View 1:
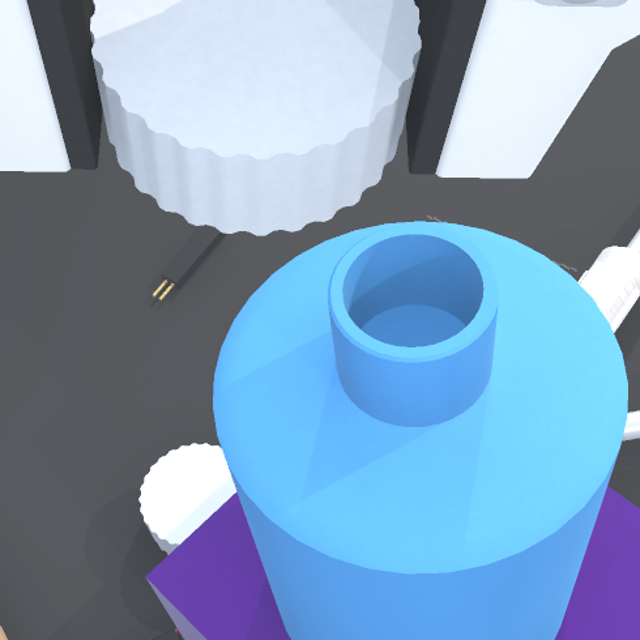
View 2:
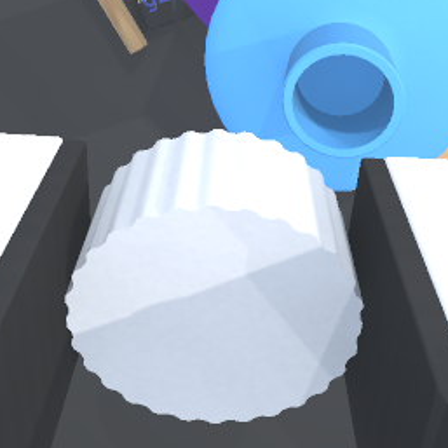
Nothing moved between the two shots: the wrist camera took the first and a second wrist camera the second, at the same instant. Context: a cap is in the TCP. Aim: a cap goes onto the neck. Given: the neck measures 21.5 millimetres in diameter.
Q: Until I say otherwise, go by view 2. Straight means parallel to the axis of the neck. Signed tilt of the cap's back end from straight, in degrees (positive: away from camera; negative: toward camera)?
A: +9°
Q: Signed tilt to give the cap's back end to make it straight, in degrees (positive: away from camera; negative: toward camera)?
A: -9°
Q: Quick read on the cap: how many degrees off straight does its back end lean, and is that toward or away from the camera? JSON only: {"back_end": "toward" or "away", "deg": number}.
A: {"back_end": "away", "deg": 9}
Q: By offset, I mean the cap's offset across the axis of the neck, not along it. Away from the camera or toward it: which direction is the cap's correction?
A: Toward the camera.
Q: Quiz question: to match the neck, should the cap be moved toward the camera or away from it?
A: Toward it
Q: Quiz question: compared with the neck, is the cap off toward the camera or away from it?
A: Away from it
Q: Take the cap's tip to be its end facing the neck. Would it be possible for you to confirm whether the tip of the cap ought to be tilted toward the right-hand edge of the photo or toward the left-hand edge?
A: It ought to be tilted toward the right-hand edge.
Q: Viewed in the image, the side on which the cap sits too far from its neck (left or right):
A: Left
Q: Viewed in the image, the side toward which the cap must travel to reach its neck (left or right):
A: Right
